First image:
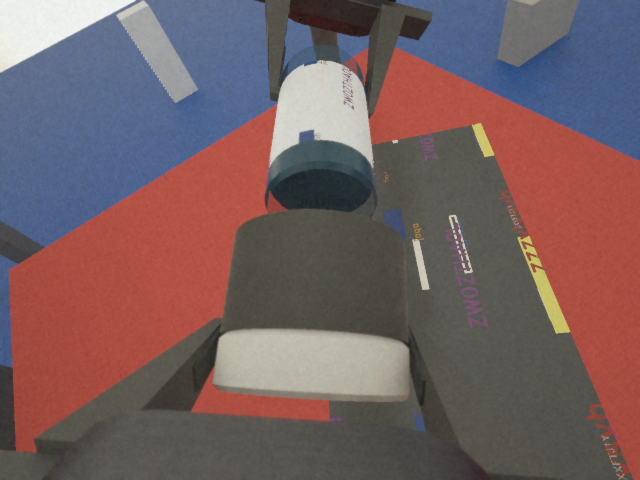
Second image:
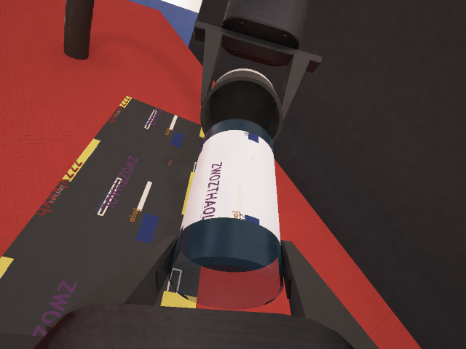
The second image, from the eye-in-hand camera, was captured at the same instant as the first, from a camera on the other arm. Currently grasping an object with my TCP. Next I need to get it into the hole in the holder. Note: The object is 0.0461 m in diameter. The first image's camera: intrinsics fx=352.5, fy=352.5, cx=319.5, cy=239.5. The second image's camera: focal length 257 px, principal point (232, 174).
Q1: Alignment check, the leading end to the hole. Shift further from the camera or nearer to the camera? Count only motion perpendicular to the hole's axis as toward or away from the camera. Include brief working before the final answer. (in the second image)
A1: The second image: leading end at (237, 147), hole at (241, 120)
The first image: leading end at (320, 207), hole at (319, 245)
Let g be the gap along the axis, d the offset away from the second image's camera, and s the offset to the right in the second image
s ≈ -0.5 mm
In the second image it looks 17.9 mm out along the axis: 0.28 g + 0.96 d = 17.9
In the first image it looks 15.4 mm out along the axis: 0.94 g - 0.35 d + 0.03 s = 15.4
Solving: g = 21.1 mm, d = 12.5 mm
Answer: nearer

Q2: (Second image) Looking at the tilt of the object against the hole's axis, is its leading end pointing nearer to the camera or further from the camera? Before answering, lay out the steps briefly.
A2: If it were straight, the object would be seen about 22° from end-on
It's seen about 38° from end-on
Its rear end leans 38 - 22 = 16° further from the camera, so its leading end points nearer to the camera
Answer: nearer

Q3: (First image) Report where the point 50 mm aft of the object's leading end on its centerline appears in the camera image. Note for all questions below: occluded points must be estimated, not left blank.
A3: (321, 131)

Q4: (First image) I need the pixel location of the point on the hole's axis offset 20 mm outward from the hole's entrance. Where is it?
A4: (322, 195)

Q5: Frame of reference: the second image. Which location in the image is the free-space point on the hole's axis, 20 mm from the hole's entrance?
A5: (240, 129)

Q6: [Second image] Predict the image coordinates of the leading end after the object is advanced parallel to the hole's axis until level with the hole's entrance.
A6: (238, 136)

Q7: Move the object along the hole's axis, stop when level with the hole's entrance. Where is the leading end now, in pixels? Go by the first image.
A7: (317, 256)
